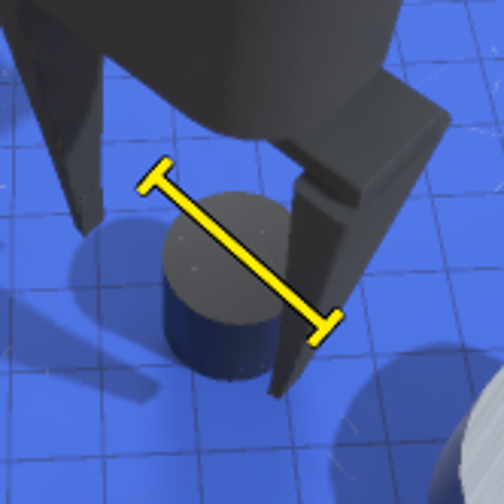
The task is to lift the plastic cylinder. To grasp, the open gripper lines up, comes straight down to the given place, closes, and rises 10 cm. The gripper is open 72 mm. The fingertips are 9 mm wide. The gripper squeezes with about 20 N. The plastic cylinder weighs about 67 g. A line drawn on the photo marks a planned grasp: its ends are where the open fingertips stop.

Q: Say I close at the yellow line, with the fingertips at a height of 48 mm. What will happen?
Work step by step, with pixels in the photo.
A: Open fingertips: (154, 176) and (325, 327)
Way in: clear.
Between the pads: nothing. They close 2 mm short of it.
Answer: The fingers miss it, and close on air.
